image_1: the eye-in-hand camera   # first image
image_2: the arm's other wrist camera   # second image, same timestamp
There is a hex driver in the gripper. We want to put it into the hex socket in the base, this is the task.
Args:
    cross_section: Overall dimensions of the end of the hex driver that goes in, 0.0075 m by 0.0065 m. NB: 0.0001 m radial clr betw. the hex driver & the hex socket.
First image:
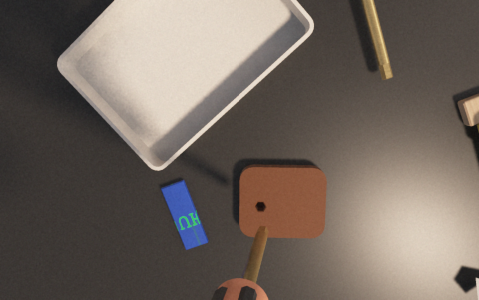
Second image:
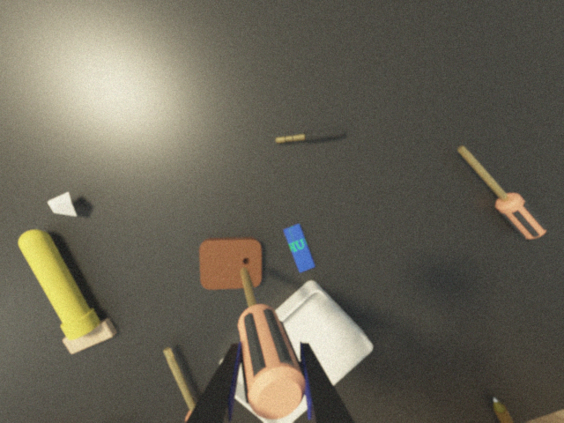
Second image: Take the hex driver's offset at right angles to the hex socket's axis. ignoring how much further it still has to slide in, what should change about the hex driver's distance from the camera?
make it farther
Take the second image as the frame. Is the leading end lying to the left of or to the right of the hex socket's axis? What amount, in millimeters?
Left, 1.7 mm
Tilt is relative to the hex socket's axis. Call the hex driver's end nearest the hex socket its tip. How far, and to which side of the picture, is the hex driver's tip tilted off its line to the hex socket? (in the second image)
7° to the left
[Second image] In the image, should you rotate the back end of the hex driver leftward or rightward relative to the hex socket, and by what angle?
Leftward, 7°
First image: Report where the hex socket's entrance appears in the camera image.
(260, 207)
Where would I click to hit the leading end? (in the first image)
(263, 231)
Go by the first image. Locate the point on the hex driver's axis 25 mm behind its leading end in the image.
(258, 246)
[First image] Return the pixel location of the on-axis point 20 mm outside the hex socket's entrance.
(260, 215)
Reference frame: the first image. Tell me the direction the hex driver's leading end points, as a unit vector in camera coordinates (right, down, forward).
[0.17, -0.15, 0.97]
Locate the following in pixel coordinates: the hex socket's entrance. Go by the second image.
(246, 261)
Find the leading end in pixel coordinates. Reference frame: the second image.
(244, 270)
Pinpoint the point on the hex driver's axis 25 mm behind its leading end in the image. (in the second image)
(247, 281)
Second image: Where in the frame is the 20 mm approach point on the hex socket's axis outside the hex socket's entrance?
(246, 268)
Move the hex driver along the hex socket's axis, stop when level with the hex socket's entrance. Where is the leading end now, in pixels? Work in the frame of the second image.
(245, 257)
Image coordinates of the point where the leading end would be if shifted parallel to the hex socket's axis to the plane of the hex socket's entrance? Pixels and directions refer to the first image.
(262, 212)
